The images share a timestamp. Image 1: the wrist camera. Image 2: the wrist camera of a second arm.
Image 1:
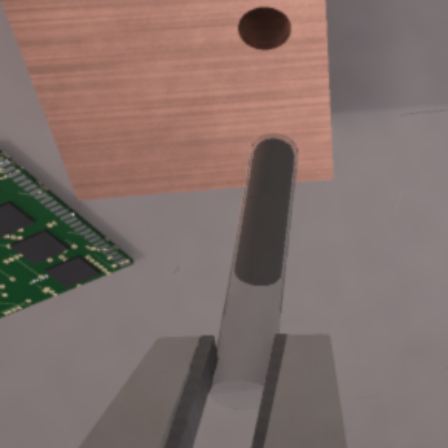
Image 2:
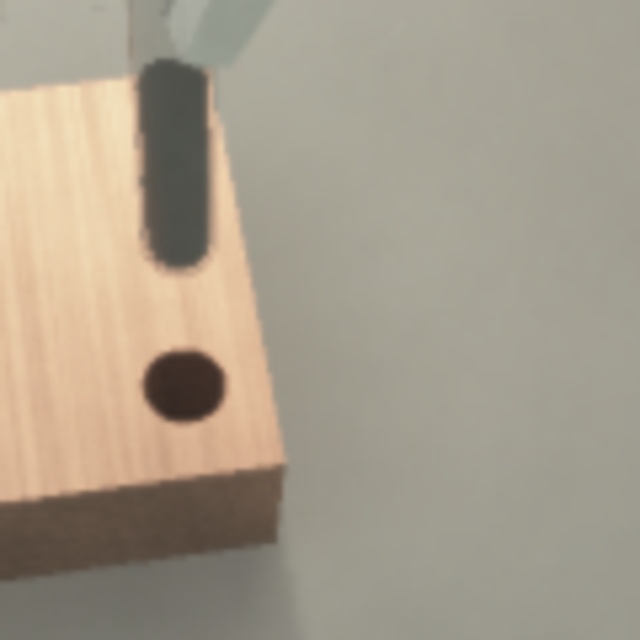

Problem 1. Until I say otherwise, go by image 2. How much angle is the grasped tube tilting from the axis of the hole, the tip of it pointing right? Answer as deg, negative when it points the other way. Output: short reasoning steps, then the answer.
Tip at [178, 251]
30 mm back along its center line: [171, 52]
If it were straight, that would be at [178, 83]
The difference has a component of 7.2 px left
At about 10.52 px/mm, that's 7.2 / 10.52 = 0.7 mm
Its rear end leans asin(0.7 / 30) = 1° that way, so its tip points right
=> 1

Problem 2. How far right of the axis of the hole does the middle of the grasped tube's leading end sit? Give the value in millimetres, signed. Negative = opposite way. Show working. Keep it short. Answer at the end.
Tip at [178, 251], hole at [184, 385]
Gap along the axis ≈ 32.9 mm
Pushed straight in, it lands at [178, 393]
Its miss has a component of 6.2 px left
Scale that way ≈ 8.16 px/mm
Offset = 6.2 / 8.16 = 0.8 mm
=> -0.8

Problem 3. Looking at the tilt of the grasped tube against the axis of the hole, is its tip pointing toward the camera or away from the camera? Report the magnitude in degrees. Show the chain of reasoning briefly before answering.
Tip at [178, 251]
30 mm back along its center line: [171, 52]
If it were straight, that would be at [178, 83]
The difference has a component of 32.4 px away from the camera
At about 8.43 px/mm, that's 32.4 / 8.43 = 3.8 mm
Its rear end leans asin(3.8 / 30) = 7° that way, so its tip points toward the camera
=> 7° toward

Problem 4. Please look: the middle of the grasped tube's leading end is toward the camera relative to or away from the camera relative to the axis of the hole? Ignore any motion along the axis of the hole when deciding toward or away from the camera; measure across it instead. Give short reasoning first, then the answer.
Image 2: tip at [178, 251], hole at [184, 385]
Image 1: tip at [275, 148], hole at [264, 28]
Let g be the gap along the axis, d the offset away from image 2's camera, and s the offset to the right in image 2
s ≈ -0.8 mm
In image 2 it looks 14.5 mm out along the axis: 0.47 g + 0.88 d = 14.5
In image 1 it looks 20.2 mm out along the axis: 0.59 g - 0.07 d - 0.8 s = 20.2
Solving: g = 33.0 mm, d = -1.2 mm
=> toward
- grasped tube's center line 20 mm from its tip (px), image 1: [262, 241]
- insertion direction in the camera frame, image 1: [-0.12, -0.70, 0.70]
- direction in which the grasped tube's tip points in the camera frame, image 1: [0.01, -0.71, 0.71]
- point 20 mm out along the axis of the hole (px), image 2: [185, 303]
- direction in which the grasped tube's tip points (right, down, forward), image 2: [0.00, 0.61, 0.79]
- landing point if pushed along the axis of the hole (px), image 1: [269, 32]

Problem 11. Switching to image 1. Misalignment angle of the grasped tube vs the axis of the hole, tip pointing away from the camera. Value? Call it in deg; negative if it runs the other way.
-1
